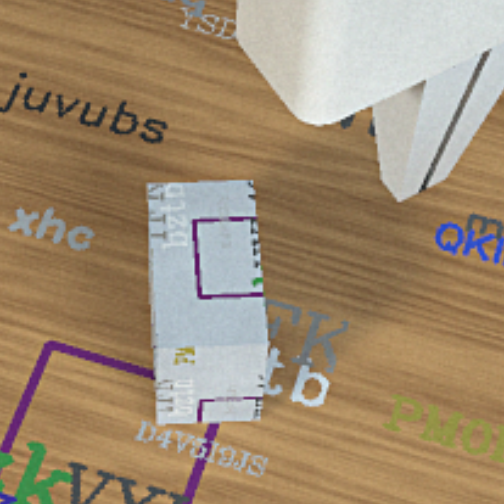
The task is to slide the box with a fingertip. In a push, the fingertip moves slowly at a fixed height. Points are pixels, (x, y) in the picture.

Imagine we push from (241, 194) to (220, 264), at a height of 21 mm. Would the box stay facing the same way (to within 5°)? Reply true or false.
true
